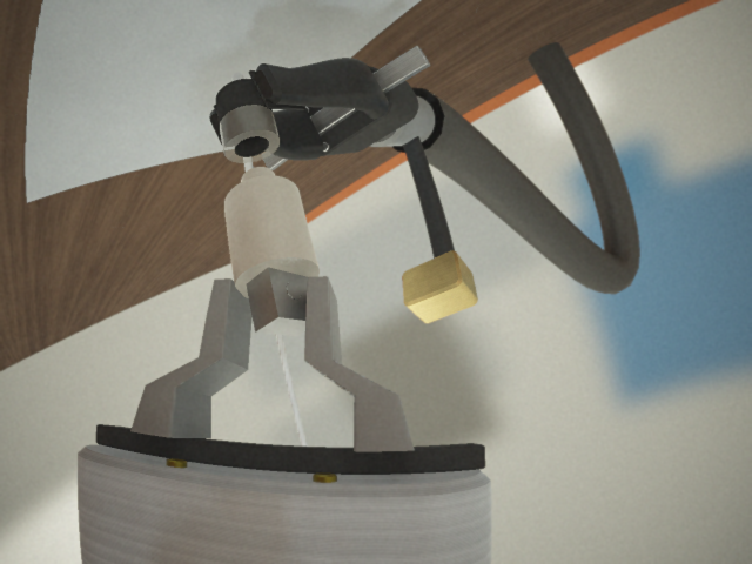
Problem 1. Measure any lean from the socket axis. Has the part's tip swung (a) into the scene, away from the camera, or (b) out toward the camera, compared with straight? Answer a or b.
a
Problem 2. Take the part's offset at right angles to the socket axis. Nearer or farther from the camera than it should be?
nearer
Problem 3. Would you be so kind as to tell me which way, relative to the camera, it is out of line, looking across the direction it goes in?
Toward the camera
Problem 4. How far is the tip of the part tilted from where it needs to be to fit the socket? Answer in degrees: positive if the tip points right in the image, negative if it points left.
+2°
